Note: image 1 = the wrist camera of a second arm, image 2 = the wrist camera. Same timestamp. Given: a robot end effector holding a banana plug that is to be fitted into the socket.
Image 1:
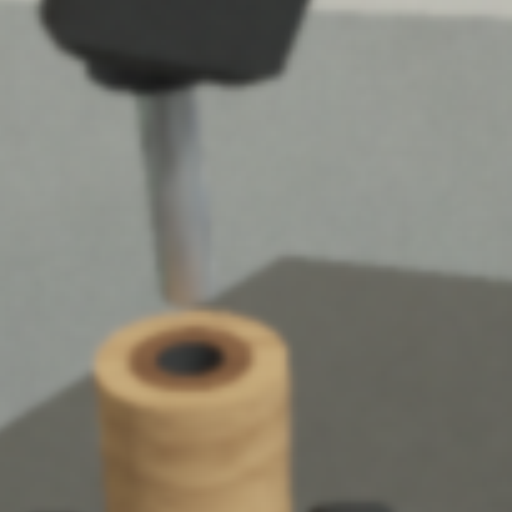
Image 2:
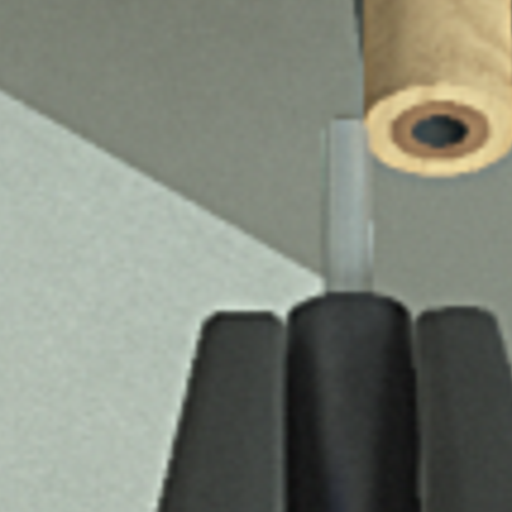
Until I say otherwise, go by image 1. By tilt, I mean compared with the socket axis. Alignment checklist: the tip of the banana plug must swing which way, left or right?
left
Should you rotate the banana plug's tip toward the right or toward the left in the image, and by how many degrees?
Toward the left, 3°
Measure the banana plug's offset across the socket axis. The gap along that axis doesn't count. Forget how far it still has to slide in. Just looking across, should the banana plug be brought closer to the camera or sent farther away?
closer
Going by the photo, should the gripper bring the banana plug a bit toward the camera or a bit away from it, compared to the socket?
A bit toward the camera, 7.9 mm.
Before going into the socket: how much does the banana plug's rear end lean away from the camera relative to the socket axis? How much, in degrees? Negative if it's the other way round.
-2
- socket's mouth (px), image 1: (190,359)
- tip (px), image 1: (189,297)
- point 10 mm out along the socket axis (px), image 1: (183,224)
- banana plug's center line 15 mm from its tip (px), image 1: (166,102)
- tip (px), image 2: (345,125)
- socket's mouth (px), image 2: (440,131)
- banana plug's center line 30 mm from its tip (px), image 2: (351,464)
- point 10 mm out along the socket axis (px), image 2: (442,232)
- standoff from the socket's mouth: 0.2 mm
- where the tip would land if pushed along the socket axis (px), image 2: (345,123)
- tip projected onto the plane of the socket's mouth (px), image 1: (189,301)
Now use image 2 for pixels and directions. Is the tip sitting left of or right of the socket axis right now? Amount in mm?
left, 7.8 mm
